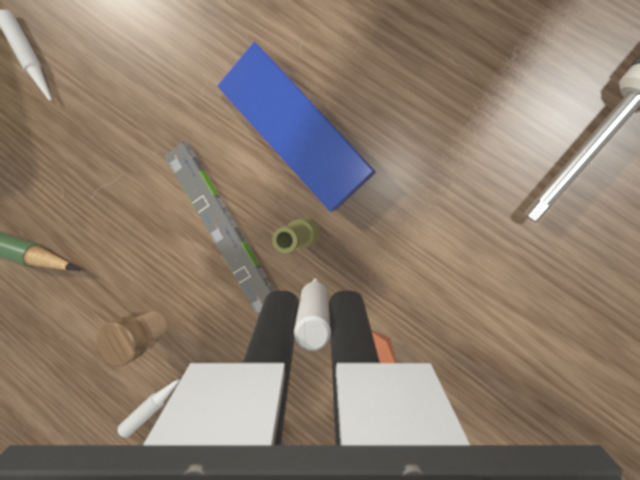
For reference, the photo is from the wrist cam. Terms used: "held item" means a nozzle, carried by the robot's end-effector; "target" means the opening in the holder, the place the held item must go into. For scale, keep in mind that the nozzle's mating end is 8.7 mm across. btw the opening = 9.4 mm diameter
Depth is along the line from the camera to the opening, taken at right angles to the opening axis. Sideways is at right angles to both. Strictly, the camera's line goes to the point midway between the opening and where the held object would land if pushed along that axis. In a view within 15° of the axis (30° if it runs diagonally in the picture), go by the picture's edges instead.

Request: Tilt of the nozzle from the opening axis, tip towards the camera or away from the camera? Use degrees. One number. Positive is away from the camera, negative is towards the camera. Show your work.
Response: Tip at [315, 280]
50 mm back along its center line: [313, 314]
If it were straight, that would be at [280, 311]
The difference has a component of 25.6 px towards the camera
At about 2.54 px/mm, that's 25.6 / 2.54 = 10.1 mm
Its tail end leans asin(10.1 / 50) = 12° that way, so its tip points away from the camera
=> 12
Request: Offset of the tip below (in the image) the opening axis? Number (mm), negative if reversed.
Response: 25.6
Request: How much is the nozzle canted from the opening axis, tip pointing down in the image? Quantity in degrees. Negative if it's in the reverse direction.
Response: -8
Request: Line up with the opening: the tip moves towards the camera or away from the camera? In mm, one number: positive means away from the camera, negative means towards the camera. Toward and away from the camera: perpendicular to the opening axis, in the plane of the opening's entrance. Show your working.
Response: Tip at [315, 280], opening at [284, 240]
Gap along the axis ≈ 11.7 mm
Pushed straight in, it lands at [321, 275]
Its miss has a component of 13.7 px towards the camera
Scale that way ≈ 1.8 px/mm
Offset = 13.7 / 1.8 = 7.6 mm
=> 7.6
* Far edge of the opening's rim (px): [277, 244]
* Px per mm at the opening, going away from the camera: 1.8
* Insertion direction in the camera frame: [0.24, -0.13, 0.96]
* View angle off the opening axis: 21°
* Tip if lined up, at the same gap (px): [276, 243]
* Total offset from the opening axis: 26.7 mm
